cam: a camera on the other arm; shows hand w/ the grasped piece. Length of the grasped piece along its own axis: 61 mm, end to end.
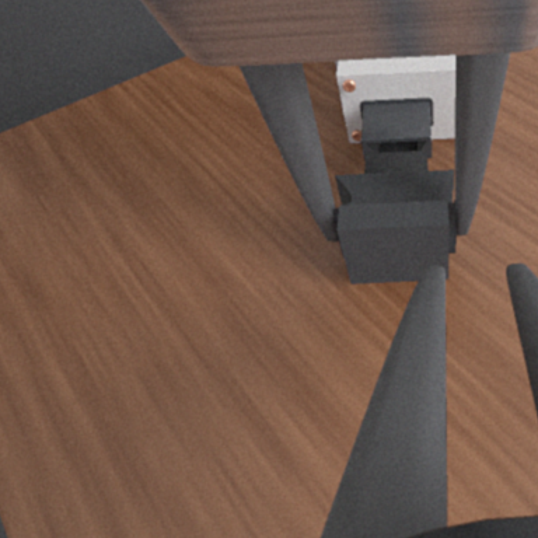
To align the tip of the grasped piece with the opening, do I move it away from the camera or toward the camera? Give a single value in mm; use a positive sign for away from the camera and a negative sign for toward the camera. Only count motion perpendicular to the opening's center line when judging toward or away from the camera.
0.0
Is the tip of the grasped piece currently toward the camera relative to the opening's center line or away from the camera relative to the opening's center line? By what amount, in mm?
0.0 mm
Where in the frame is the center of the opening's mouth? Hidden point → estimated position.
[397, 149]
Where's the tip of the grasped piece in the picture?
[397, 159]
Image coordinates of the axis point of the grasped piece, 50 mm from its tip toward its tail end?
[396, 236]
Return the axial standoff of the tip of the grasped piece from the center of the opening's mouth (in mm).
7.5 mm
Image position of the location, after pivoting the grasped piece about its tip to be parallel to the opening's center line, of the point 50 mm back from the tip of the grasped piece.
[397, 236]
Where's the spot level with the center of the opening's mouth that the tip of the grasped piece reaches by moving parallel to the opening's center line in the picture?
[397, 149]
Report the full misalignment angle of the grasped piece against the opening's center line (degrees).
0°
